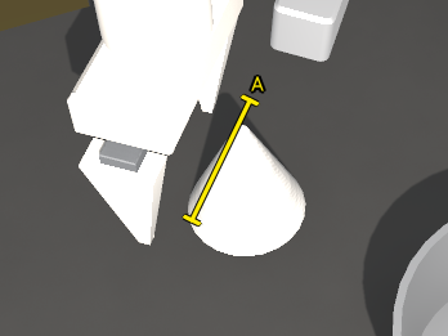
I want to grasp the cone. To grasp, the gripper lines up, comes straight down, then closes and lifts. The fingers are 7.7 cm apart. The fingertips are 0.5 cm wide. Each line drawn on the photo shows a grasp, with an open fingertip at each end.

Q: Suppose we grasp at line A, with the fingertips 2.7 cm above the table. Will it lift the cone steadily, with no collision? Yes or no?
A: No
